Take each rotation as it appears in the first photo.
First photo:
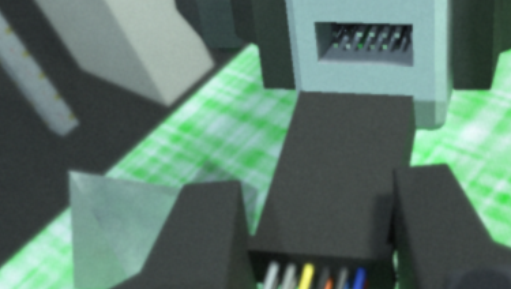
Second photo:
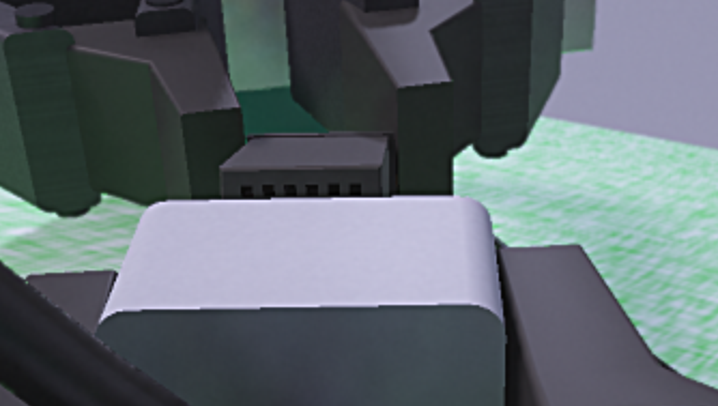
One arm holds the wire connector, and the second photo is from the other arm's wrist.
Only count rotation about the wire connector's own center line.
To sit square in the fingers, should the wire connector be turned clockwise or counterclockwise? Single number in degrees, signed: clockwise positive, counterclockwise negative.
5
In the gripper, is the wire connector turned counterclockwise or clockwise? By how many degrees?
Counterclockwise, 5°
